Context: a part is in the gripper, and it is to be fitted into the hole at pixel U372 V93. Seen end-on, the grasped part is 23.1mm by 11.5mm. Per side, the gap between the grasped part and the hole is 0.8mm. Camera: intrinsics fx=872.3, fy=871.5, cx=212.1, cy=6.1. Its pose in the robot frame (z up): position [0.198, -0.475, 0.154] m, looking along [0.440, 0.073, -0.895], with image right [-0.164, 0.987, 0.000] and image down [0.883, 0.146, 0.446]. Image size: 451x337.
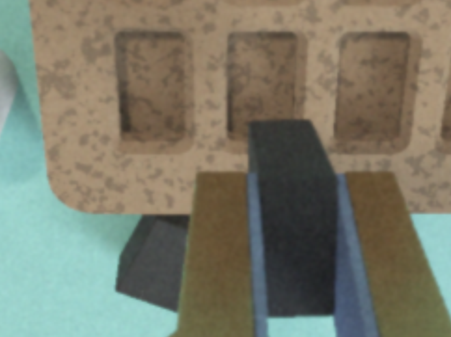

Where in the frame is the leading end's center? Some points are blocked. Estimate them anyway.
x=279, y=180

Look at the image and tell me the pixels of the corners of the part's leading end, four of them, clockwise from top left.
x=250, y=121, x=310, y=120, x=308, y=237, x=249, y=238

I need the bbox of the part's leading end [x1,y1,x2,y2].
[249, 120, 310, 238]

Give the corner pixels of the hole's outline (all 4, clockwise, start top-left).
x=342, y=36, x=413, y=36, x=400, y=146, x=333, y=146

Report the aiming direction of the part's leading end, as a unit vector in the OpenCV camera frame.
[-0.04, -0.20, 0.98]

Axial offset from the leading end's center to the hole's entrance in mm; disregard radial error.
15.0 mm

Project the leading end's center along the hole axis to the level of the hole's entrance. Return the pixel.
x=274, y=132

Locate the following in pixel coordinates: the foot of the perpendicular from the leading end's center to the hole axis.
x=386, y=139

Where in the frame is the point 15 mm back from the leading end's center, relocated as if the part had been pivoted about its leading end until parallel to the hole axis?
x=285, y=237

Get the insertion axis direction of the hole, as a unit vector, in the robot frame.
[0.00, 0.00, -1.00]

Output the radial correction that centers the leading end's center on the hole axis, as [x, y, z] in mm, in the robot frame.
[-11.8, 16.6, 0.0]

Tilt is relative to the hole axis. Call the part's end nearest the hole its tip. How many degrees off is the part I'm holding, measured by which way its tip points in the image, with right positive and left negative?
-5°

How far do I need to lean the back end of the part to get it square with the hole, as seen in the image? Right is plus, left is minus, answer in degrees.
-5°

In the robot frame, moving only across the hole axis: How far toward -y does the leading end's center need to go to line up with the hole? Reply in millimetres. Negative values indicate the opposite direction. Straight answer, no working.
-16.6

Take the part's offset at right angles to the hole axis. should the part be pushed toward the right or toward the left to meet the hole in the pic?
toward the right

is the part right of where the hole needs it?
no

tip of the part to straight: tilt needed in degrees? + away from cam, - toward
-14°

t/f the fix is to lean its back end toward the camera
false

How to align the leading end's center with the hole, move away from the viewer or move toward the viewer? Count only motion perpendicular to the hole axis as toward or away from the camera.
Toward

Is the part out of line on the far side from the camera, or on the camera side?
On the far side from the camera, 4.6 mm.

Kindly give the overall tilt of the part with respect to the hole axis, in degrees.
15
